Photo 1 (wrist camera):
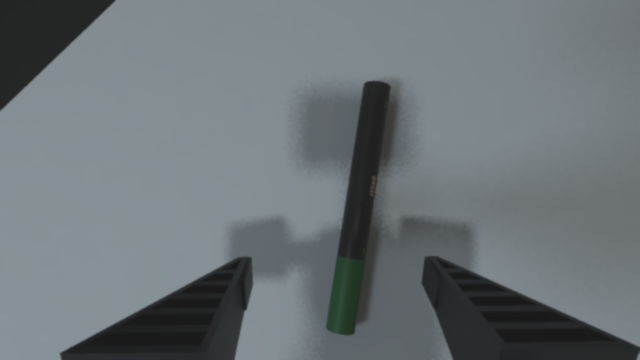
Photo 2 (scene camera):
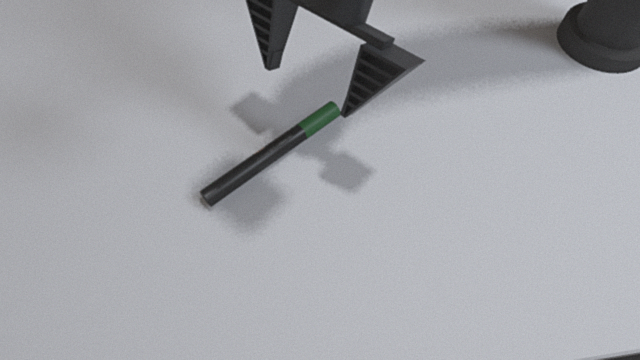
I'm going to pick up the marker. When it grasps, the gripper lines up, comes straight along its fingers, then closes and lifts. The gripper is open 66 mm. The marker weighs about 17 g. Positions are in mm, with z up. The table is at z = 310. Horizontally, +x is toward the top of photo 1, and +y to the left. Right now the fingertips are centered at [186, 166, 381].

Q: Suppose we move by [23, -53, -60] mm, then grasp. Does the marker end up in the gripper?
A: No
